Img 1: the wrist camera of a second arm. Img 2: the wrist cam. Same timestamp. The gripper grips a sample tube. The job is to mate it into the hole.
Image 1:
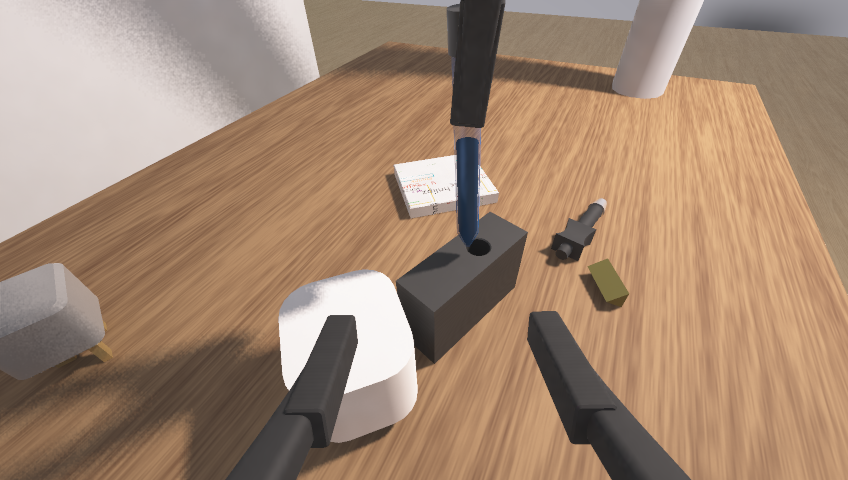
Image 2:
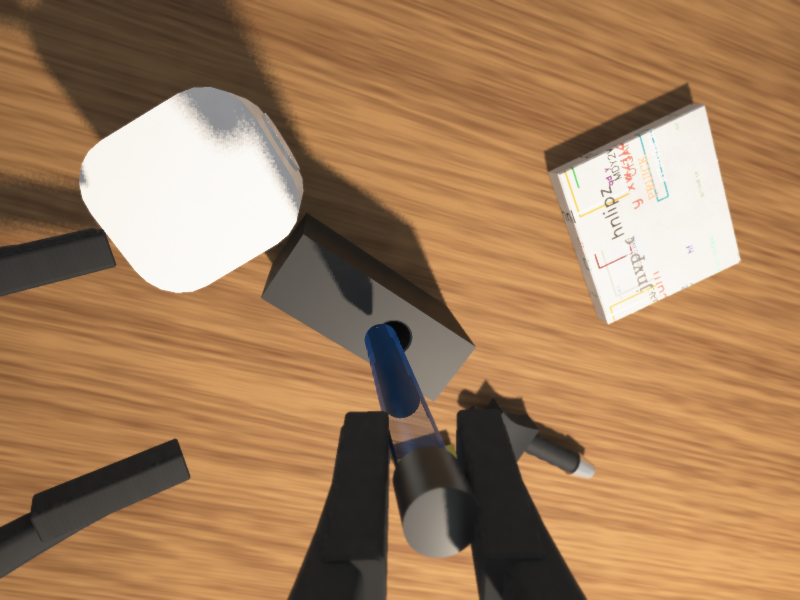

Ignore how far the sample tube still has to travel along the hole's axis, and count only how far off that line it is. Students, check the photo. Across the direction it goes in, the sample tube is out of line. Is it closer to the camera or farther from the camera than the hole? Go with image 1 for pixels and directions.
Closer

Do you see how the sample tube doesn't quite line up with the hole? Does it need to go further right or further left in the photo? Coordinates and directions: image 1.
It needs to go further right.

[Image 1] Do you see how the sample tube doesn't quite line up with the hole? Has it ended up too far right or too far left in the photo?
It's ended up too far left.

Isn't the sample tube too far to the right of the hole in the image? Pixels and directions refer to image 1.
No

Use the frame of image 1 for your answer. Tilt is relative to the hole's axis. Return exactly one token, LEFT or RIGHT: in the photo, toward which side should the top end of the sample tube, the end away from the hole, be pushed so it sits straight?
RIGHT

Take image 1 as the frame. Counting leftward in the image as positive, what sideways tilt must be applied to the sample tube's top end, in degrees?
-3.6°
